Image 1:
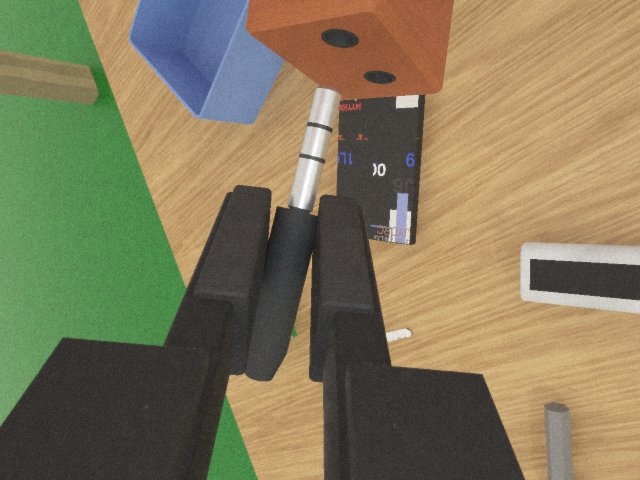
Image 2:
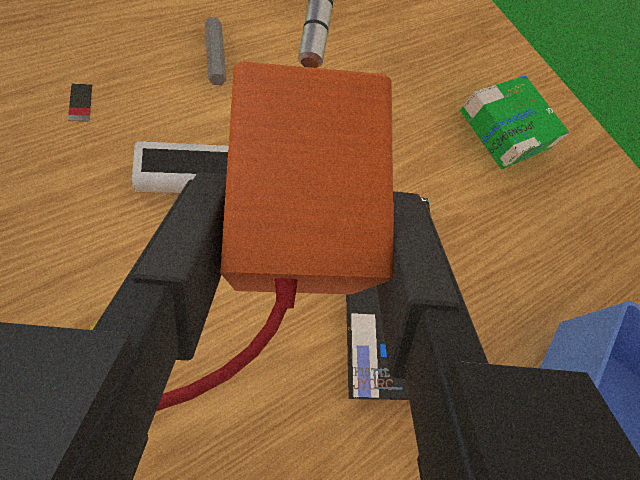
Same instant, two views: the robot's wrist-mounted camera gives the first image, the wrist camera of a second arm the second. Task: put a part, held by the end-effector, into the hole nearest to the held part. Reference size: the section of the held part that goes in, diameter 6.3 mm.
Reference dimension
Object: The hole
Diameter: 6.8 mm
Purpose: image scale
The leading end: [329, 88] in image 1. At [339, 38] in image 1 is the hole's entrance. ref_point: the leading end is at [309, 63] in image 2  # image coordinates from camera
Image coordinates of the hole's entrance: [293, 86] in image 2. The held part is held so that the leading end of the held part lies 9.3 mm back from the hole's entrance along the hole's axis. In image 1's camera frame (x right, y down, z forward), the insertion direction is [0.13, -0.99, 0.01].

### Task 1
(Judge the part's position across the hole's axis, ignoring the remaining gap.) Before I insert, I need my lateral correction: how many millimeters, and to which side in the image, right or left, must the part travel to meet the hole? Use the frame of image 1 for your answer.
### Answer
0.9 mm, right

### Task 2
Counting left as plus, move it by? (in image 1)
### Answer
-0.9 mm

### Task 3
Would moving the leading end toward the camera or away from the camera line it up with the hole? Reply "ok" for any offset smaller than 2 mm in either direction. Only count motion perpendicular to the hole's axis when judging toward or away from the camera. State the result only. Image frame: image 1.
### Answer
toward

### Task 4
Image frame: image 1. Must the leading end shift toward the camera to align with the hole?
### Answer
yes

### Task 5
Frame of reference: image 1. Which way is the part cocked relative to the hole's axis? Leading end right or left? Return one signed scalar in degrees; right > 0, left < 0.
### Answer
6

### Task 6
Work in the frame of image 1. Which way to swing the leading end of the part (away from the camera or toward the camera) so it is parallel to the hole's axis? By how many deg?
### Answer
5° away

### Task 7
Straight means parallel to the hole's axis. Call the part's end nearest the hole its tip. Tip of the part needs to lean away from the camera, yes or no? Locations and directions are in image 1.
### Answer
Yes

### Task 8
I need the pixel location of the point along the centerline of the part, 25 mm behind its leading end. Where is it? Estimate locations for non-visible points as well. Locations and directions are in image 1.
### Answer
[304, 191]

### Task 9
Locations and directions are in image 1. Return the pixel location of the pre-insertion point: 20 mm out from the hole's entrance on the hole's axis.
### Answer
[328, 126]

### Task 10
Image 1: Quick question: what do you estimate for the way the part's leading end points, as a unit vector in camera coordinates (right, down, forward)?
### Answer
[0.24, -0.97, -0.07]

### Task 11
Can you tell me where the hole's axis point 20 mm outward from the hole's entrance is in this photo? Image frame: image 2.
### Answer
[295, 10]

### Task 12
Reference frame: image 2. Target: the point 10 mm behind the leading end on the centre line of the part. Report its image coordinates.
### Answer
[316, 28]

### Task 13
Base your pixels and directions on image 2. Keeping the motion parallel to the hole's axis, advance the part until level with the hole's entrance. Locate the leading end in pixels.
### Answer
[308, 98]

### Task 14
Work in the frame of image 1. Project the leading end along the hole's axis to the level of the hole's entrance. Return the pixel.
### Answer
[334, 50]

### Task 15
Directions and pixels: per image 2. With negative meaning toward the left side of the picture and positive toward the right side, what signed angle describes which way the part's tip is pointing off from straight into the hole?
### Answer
-8°

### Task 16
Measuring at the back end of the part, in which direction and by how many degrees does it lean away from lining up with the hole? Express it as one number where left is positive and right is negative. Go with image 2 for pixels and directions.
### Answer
-8°
